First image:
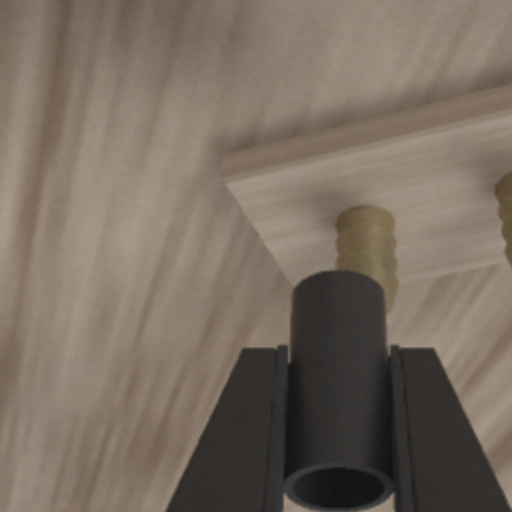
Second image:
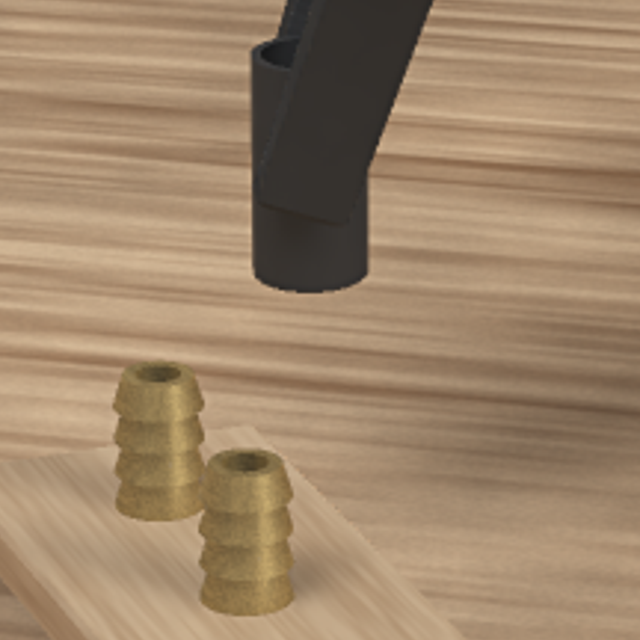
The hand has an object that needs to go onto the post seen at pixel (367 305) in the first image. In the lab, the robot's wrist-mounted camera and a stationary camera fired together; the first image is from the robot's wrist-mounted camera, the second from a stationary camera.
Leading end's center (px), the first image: [338, 296]
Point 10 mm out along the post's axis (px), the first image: [369, 365]
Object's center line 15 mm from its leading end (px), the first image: [338, 402]
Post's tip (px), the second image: [157, 373]
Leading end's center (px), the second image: [310, 273]
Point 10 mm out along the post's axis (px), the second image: [156, 288]
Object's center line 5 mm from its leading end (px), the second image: [310, 230]
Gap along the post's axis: 9.7 mm
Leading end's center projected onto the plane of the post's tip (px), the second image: [311, 355]
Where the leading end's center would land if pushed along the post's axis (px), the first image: [338, 237]

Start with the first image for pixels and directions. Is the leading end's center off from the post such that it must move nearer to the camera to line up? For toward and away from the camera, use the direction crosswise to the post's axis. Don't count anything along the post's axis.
No

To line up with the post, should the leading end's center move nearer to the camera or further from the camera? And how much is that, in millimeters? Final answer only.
17.0 mm further
